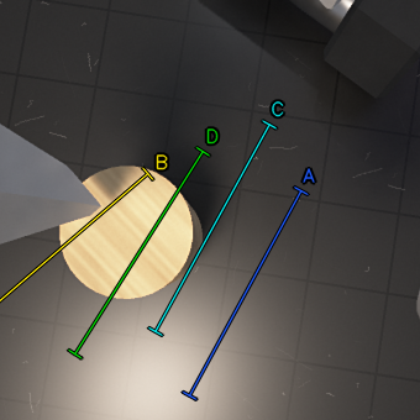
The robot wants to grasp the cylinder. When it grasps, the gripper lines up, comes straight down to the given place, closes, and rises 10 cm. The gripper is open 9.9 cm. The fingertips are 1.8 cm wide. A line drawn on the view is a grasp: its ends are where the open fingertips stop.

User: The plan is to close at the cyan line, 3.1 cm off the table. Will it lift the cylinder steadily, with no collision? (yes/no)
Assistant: no
